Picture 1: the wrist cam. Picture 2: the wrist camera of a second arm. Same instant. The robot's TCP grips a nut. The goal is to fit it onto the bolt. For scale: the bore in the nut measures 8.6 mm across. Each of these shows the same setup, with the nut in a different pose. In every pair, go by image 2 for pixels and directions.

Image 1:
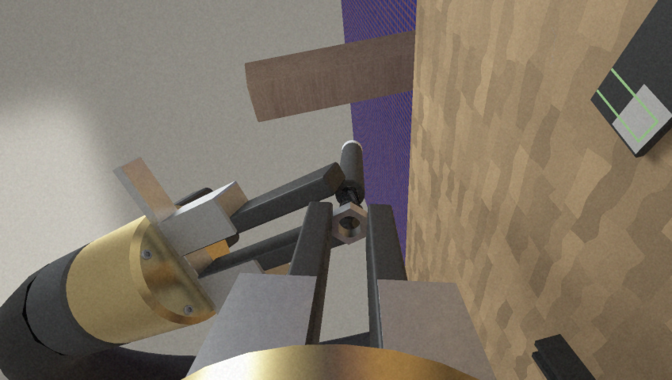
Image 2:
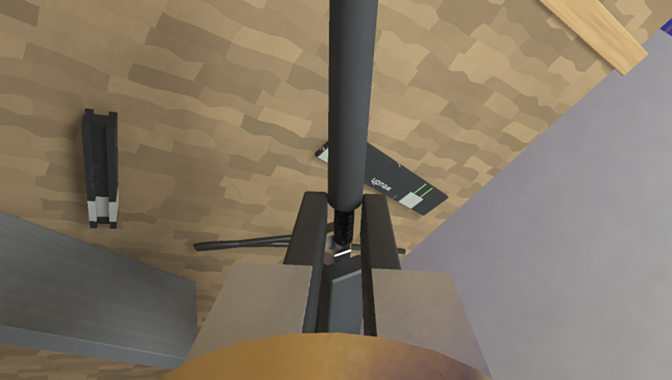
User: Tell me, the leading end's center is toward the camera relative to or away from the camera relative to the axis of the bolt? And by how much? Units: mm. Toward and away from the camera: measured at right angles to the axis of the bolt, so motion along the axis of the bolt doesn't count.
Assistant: 1 mm toward

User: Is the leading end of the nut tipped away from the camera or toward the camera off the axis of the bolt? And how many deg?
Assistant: 1° away

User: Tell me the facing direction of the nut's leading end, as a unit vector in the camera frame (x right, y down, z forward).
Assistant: [0.07, -0.79, -0.61]

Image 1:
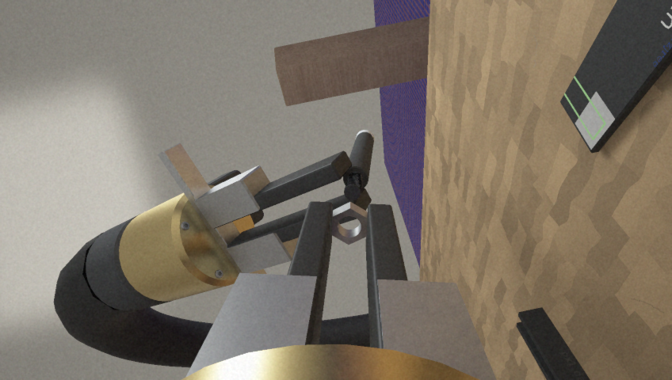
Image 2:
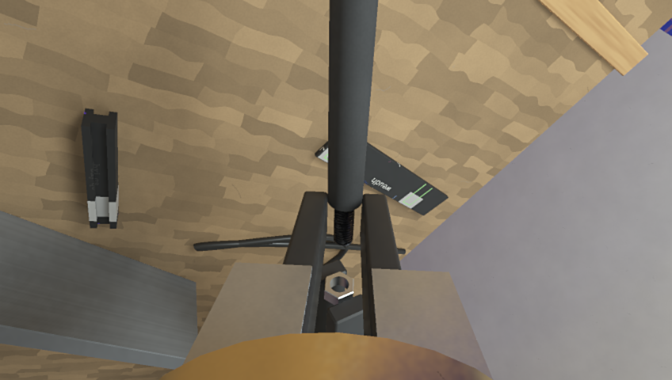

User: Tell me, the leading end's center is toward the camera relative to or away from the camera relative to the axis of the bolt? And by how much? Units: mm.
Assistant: 1 mm away

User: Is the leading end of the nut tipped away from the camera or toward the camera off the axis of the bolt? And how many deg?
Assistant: 4° toward

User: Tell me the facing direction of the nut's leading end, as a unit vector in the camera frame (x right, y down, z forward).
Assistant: [0.06, -0.74, -0.67]

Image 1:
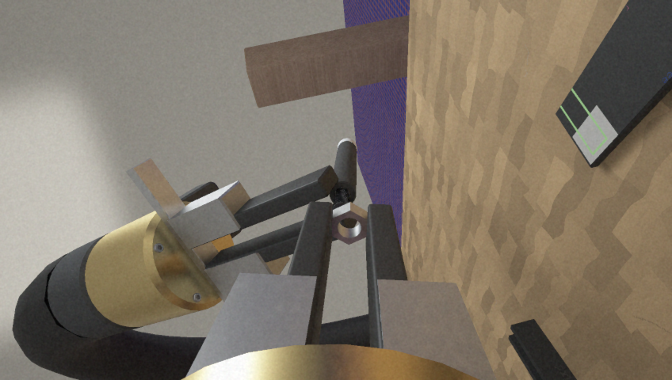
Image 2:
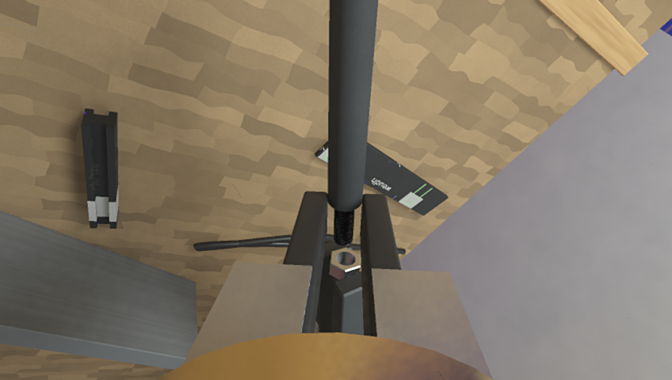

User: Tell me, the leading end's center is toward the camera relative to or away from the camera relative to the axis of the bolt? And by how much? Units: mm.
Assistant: 5 mm away

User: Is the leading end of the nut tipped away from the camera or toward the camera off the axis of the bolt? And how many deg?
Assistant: 3° away

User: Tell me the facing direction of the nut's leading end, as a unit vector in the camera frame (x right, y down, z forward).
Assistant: [0.12, -0.80, -0.58]
